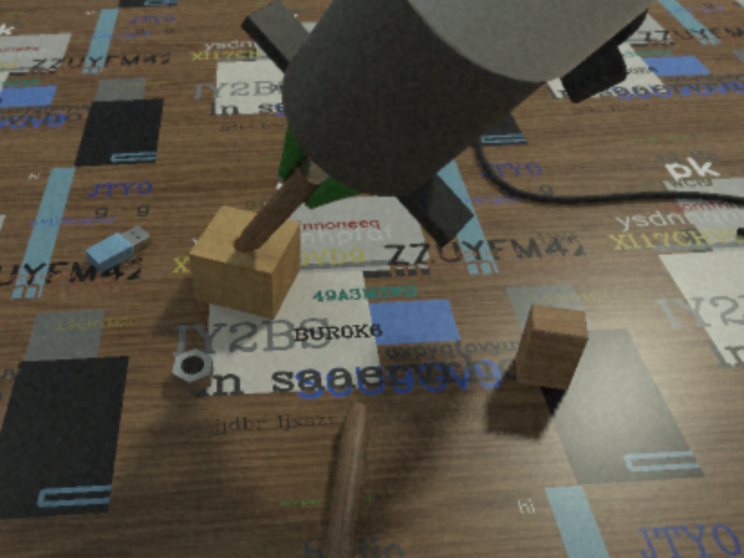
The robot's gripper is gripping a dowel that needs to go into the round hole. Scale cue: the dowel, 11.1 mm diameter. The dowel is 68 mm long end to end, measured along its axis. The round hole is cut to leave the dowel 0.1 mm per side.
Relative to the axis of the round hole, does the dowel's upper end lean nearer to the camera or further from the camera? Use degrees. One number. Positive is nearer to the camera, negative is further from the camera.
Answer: 24
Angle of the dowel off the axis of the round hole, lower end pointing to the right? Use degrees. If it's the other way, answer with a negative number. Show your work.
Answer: Lower end at (246, 244)
50 mm back along its center line: (293, 193)
If it were straight, that would be at (239, 153)
The difference has a component of 49.6 px to the right
At about 2.45 px/mm, that's 49.6 / 2.45 = 20.2 mm
Its upper end leans asin(20.2 / 50) = 24° that way, so its lower end points to the left
=> -24
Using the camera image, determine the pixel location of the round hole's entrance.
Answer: (245, 243)
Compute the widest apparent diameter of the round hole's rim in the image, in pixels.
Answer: 24
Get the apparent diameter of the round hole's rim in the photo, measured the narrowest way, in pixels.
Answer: 16
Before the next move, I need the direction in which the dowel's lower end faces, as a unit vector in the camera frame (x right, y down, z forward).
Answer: [-0.42, 0.38, 0.82]
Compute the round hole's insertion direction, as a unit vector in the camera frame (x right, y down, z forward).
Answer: [0.02, 0.73, 0.69]
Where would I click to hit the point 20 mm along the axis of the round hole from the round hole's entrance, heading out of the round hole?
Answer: (242, 209)
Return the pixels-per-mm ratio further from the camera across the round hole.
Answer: 1.4
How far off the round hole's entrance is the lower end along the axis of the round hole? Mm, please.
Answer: 2.1 mm
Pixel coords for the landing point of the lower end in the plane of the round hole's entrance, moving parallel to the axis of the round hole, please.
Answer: (246, 247)
